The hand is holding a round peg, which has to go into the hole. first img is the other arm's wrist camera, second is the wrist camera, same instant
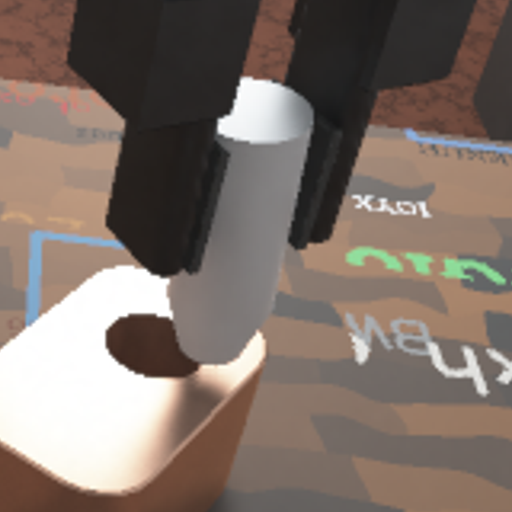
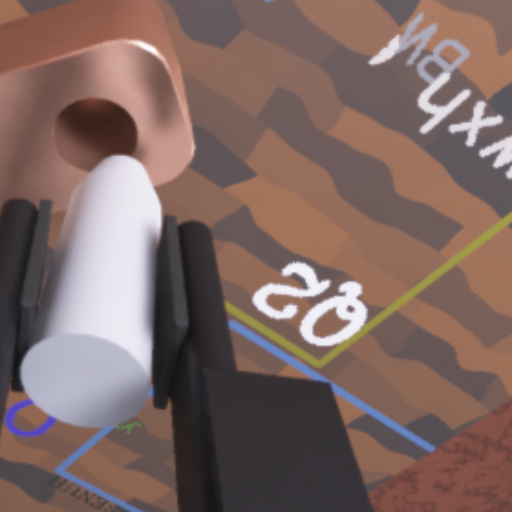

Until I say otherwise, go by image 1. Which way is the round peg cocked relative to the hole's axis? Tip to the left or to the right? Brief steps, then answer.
Tip at [210, 343]
50 mm back along its center line: [251, 119]
If it were straight, that would be at [275, 114]
The difference has a component of 21.7 px to the left
At about 6.2 px/mm, that's 21.7 / 6.2 = 3.5 mm
Its back end leans asin(3.5 / 50) = 4° that way, so its tip points to the right
So: right

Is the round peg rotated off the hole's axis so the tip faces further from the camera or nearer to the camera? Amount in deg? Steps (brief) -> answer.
Tip at [210, 343]
50 mm back along its center line: [251, 119]
If it were straight, that would be at [275, 114]
The difference has a component of 9.5 px nearer to the camera
At about 2.87 px/mm, that's 9.5 / 2.87 = 3.3 mm
Its back end leans asin(3.3 / 50) = 4° that way, so its tip points further from the camera
So: further, 4°

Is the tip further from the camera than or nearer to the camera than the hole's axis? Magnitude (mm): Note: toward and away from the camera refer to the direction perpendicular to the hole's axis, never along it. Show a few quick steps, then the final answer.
Image 1: tip at [210, 343], hole at [154, 345]
Image 2: tip at [120, 178], hole at [95, 135]
Let g be the gap along the axis, d the offset away from image 1's camera, and s the offset to the right in image 1
s ≈ 10.1 mm
In image 1 it looks 3.0 mm out along the axis: 0.78 g + 0.62 d - 0.02 s = 3.0
In image 2 it looks 8.9 mm out along the axis: 0.53 g - 0.59 d + 0.6 s = 8.9
Solving: g = 4.6 mm, d = -0.7 mm
So: nearer, 0.7 mm
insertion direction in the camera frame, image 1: [-0.09, 0.80, 0.59]
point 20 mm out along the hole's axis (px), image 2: [90, 189]
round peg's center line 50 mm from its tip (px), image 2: [86, 370]
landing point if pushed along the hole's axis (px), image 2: [120, 166]
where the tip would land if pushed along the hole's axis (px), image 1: [205, 361]
